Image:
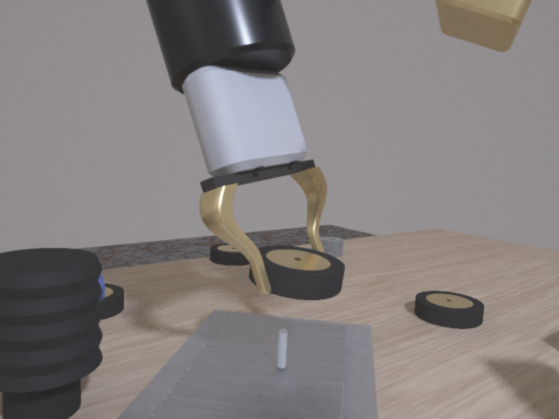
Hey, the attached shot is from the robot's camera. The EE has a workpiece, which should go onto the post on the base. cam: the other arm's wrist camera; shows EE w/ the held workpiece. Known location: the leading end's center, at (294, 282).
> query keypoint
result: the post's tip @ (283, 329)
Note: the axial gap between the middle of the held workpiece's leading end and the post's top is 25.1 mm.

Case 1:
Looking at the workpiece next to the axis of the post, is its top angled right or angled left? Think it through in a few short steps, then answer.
Leading end at (294, 282)
10 mm back along its center line: (297, 265)
If it were straight, that would be at (295, 265)
The difference has a component of 1.6 px right
At about 1.75 px/mm, that's 1.6 / 1.75 = 0.9 mm
Its top leans asin(0.9 / 10) = 5° that way, so its leading end points left
Answer: right
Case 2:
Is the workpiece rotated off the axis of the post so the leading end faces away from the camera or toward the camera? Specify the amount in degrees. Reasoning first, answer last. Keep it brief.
If it were straight, the workpiece would be seen about 74° from end-on
It's seen about 71° from end-on
Its top leans 74 - 71 = 3° toward the camera, so its leading end points away from the camera
Answer: 3 degrees away
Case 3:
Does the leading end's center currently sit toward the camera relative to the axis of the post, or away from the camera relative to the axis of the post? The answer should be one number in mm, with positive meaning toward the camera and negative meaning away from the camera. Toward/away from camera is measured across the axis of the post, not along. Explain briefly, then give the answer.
Leading end at (294, 282), post at (283, 329)
Gap along the axis ≈ 25.1 mm
Pushed straight on, it lands at (292, 324)
Its miss has a component of 6.0 px away from the camera
Scale that way ≈ 0.66 px/mm
Offset = 6.0 / 0.66 = 9.1 mm
Answer: -9.1
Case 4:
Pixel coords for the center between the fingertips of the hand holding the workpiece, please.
(296, 276)
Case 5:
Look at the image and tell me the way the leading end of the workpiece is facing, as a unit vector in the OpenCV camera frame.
[-0.13, 0.97, 0.19]
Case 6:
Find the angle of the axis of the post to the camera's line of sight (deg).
68
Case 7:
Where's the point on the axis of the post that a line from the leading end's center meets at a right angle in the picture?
(285, 286)
